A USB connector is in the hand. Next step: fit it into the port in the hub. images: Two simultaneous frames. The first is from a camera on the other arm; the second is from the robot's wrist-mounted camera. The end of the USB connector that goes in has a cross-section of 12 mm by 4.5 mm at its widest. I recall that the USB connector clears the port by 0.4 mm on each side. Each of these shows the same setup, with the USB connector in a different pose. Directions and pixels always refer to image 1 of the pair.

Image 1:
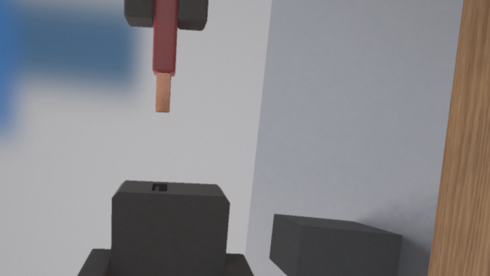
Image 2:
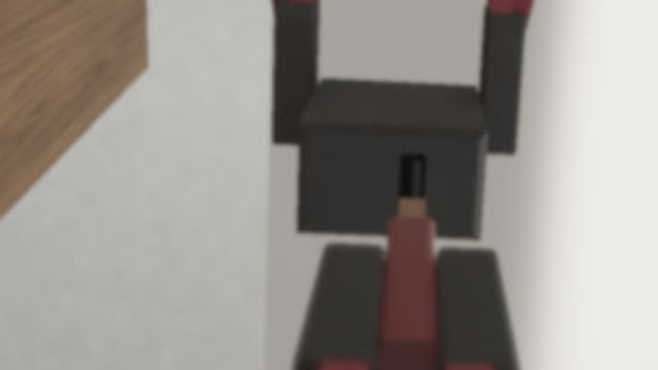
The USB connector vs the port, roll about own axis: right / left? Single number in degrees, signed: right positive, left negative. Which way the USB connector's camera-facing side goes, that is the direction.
0

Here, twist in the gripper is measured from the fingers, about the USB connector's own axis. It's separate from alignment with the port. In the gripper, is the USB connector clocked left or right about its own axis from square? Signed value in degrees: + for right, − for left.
0

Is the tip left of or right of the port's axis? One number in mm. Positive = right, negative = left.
0.0

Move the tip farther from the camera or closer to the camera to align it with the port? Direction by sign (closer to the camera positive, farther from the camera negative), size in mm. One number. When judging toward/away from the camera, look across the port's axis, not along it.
0.0
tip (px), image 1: (162, 112)
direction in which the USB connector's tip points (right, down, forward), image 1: [-0.05, 0.98, 0.21]

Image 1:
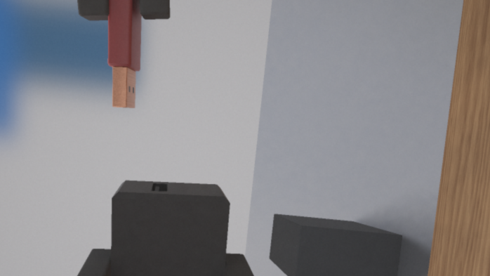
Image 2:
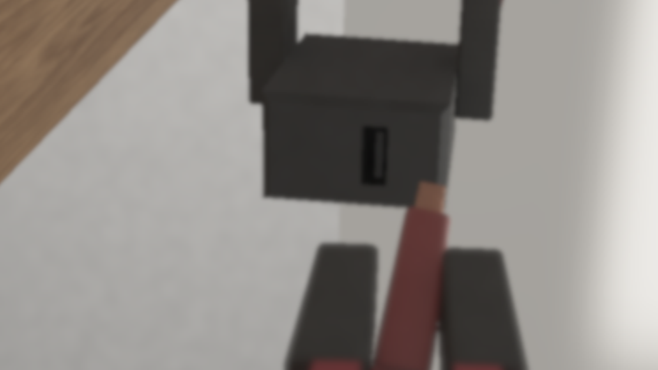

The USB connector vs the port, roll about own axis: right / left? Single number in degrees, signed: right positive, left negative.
-7

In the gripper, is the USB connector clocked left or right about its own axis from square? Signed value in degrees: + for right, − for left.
-7

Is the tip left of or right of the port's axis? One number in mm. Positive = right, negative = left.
-12.4

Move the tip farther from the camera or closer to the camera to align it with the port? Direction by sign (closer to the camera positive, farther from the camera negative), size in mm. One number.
-0.4
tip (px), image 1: (124, 107)
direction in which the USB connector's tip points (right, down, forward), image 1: [-0.05, 0.98, 0.21]
